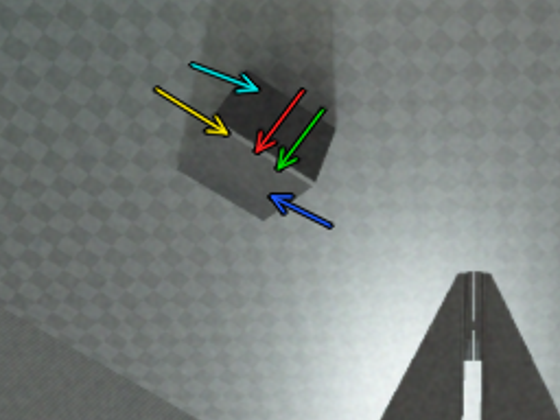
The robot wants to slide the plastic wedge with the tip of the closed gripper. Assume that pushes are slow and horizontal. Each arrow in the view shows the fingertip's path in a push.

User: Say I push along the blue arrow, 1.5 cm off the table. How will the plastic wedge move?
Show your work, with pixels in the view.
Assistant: The push goes from [330, 225] to [272, 196].
In the view, it goes mostly left.
The center of mass is at [257, 151].
The push's line passes below the center of mass.
Pushing left, below the center of mass, turns it clockwise.
Answer: It slides, and turns clockwise by about 15° (seen from above).
